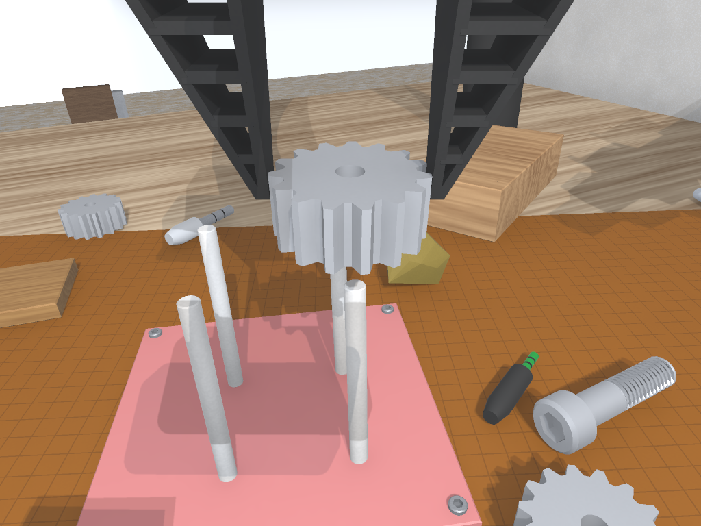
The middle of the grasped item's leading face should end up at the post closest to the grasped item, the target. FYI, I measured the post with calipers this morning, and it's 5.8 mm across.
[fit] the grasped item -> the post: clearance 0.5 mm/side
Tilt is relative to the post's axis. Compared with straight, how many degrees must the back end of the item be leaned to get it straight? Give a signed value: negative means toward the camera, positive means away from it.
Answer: +5°
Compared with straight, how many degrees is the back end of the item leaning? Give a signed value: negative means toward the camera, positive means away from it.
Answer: -5°
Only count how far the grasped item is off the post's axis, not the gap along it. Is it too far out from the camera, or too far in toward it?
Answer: Too far out from the camera, 2.4 mm.
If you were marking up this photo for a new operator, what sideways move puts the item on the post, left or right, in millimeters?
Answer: Right, 0.8 mm
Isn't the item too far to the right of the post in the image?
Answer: No
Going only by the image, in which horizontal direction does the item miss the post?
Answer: Leftward
